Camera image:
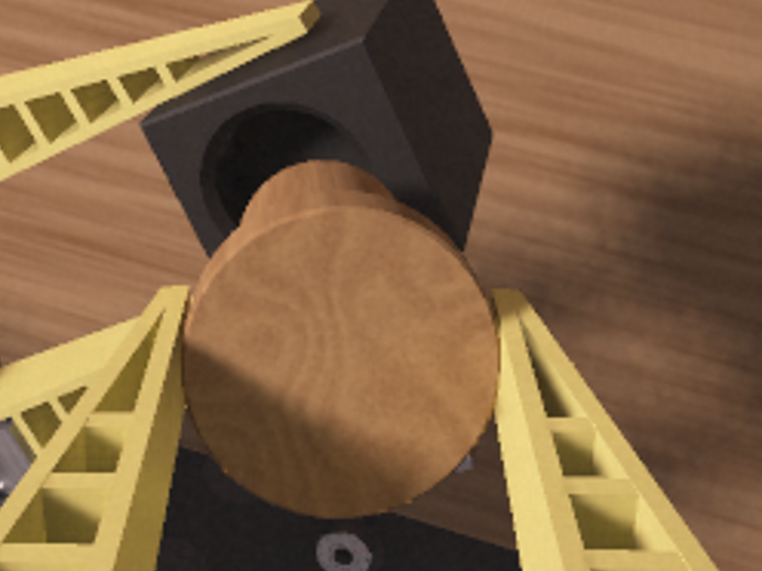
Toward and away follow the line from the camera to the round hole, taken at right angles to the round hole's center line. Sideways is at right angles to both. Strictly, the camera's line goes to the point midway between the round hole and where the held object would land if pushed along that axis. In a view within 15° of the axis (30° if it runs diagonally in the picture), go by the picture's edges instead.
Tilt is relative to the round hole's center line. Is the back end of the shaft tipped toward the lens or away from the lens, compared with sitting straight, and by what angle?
Toward the lens, 19°
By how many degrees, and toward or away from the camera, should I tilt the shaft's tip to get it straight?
19 degrees, toward the camera.
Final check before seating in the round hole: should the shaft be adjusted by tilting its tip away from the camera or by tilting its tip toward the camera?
It should be adjusted by tilting its tip 19° toward the camera.
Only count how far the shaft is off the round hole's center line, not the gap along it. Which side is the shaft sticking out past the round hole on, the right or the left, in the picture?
right
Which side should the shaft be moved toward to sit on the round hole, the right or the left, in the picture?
left
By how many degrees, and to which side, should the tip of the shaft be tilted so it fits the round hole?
7° to the right
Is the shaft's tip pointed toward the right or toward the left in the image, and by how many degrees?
Toward the left, 7°
